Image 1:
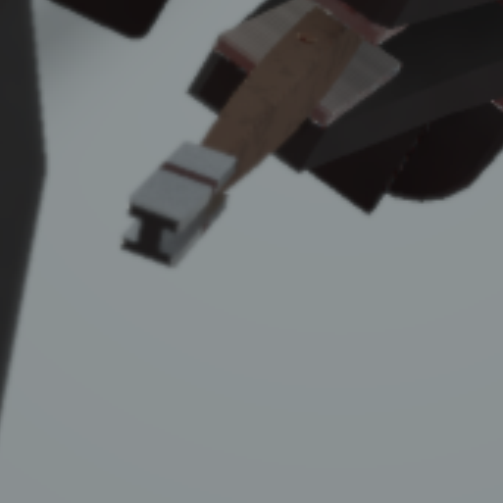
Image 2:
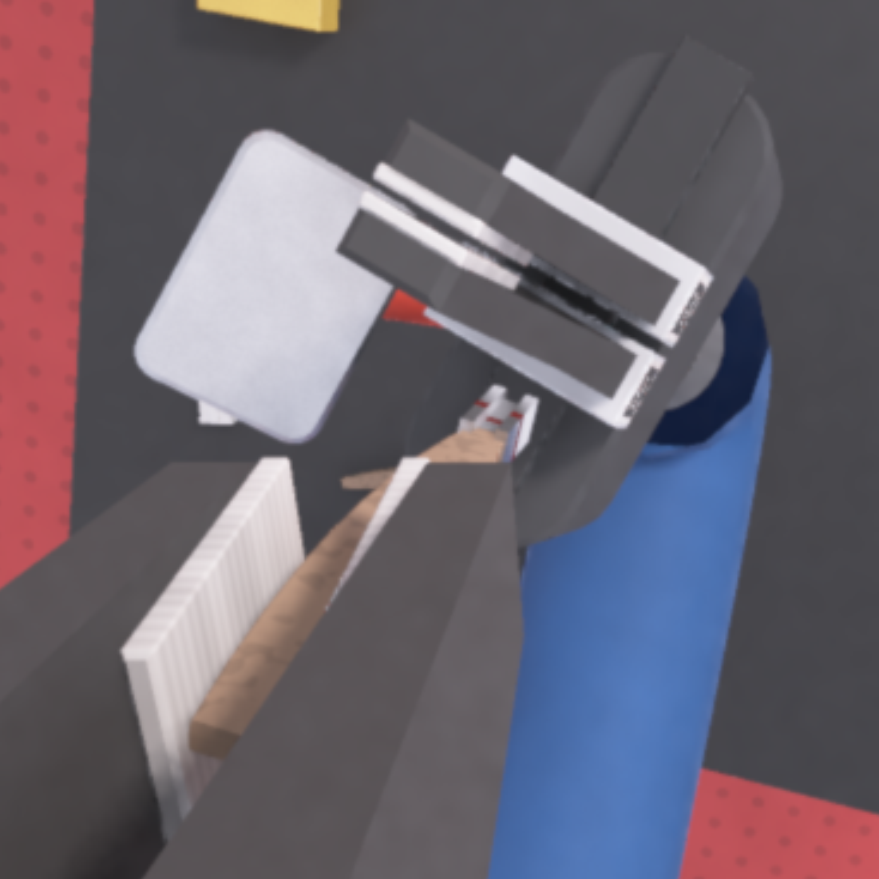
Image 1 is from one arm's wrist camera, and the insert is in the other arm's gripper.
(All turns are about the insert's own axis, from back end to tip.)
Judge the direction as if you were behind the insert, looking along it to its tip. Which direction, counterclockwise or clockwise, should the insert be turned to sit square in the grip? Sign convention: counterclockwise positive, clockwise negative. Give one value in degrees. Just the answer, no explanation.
16.2
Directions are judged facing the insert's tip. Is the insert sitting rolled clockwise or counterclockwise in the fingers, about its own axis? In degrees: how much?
counterclockwise, 16.2°
